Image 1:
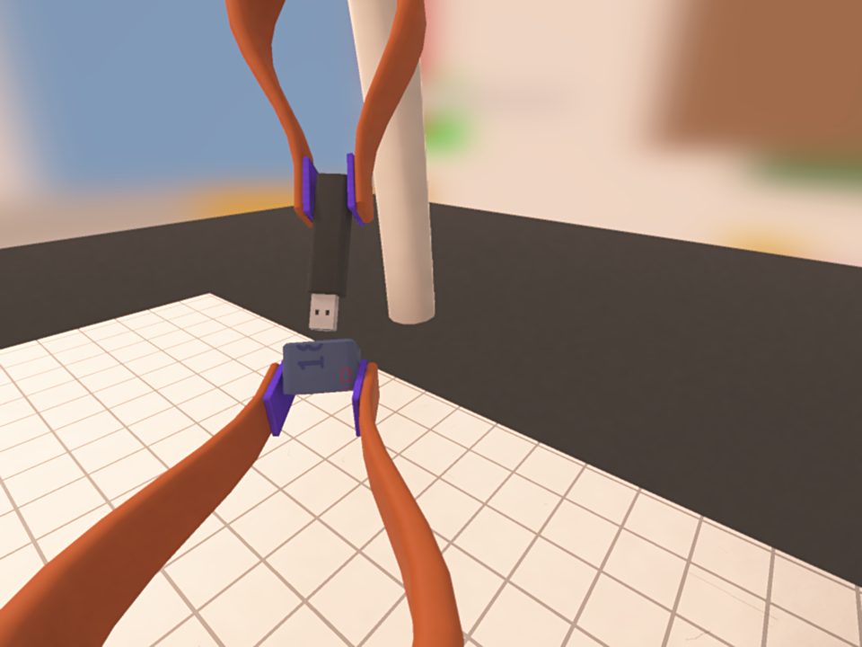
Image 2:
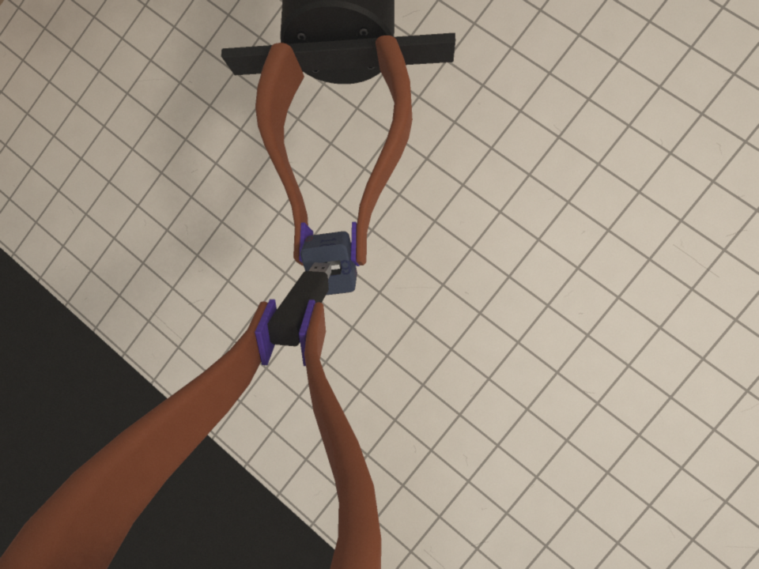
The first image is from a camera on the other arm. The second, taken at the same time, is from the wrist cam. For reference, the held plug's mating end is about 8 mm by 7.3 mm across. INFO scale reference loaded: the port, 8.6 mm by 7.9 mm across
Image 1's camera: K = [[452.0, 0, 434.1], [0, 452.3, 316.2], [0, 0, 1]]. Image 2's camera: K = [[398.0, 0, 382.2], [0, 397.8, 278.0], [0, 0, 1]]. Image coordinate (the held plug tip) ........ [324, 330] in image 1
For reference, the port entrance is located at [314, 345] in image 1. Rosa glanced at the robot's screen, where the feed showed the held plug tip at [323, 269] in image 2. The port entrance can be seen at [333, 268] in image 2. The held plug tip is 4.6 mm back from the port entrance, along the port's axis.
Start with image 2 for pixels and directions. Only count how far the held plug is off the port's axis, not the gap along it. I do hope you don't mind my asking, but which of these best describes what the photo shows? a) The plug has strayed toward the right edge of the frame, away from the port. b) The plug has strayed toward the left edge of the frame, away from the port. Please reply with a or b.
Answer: b
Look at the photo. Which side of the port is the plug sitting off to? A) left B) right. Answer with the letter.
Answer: A
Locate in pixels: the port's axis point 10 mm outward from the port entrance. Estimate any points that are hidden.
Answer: [330, 278]
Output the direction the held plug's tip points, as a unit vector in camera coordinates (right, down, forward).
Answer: [0.14, -0.46, 0.87]
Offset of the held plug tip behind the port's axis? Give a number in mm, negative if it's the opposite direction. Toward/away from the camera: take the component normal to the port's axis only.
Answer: -1
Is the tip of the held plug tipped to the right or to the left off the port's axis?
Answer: Right
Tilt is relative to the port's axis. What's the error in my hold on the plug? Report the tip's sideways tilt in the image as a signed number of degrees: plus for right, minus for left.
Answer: 8°
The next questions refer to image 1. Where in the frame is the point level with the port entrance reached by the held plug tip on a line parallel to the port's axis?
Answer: [324, 343]
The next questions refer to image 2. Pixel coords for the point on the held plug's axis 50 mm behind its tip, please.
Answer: [286, 329]
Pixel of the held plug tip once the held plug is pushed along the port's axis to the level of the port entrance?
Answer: [324, 264]
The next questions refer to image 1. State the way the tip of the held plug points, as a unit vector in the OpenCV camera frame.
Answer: [-0.05, 0.99, -0.10]
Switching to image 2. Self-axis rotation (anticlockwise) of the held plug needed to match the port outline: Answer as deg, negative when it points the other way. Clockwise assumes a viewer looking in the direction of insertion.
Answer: 8
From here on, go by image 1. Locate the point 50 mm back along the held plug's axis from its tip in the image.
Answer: [335, 188]
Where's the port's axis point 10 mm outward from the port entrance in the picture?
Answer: [314, 316]
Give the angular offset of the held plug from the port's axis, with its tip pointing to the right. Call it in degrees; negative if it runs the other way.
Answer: -6
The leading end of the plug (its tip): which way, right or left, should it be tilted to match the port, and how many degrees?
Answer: Right, 6°
